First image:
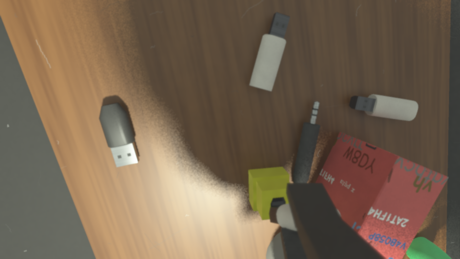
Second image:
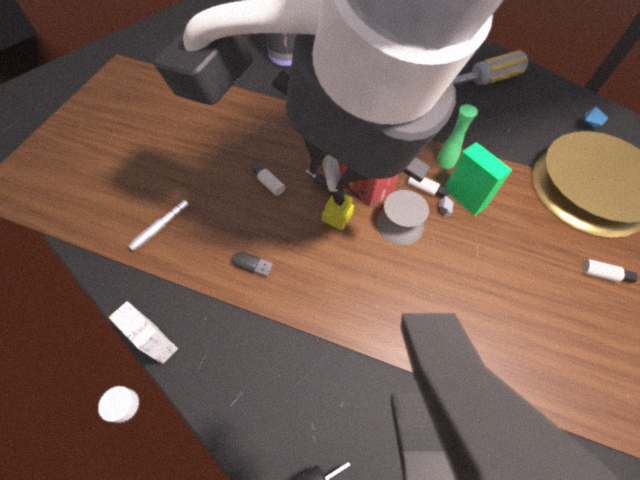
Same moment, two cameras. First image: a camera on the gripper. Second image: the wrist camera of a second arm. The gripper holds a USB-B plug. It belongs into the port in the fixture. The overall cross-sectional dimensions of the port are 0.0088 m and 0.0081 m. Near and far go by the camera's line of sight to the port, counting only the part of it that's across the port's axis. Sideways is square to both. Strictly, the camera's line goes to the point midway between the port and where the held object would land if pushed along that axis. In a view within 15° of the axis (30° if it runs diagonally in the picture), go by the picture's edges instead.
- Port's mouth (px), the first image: (278, 204)
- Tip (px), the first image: (275, 213)
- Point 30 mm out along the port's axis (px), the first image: (299, 238)
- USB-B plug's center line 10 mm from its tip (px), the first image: (285, 215)
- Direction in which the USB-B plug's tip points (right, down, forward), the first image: [-0.34, 0.23, 0.91]
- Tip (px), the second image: (339, 199)
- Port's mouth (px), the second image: (339, 201)
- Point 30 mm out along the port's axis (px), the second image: (341, 179)
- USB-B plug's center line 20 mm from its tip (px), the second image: (334, 179)
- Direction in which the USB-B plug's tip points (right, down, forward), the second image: [0.23, 0.80, 0.55]
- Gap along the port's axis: 6.9 mm
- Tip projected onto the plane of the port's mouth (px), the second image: (338, 204)
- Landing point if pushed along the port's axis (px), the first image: (271, 206)
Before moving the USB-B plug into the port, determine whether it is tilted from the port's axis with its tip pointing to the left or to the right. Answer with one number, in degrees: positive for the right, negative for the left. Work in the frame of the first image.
-24
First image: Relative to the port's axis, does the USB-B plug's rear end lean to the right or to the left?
Right
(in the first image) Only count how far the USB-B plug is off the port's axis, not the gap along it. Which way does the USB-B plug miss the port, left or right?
left
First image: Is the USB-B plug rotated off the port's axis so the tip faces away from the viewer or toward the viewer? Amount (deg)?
17 degrees away
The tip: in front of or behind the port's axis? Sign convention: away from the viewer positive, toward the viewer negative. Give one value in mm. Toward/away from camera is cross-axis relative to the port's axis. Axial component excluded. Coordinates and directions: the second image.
-3.8
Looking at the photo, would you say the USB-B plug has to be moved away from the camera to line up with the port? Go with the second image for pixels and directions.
Yes
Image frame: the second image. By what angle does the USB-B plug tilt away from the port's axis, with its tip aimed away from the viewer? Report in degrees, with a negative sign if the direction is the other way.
-24
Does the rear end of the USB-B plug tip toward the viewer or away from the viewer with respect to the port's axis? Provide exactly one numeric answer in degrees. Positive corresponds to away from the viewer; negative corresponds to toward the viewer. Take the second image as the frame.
+24
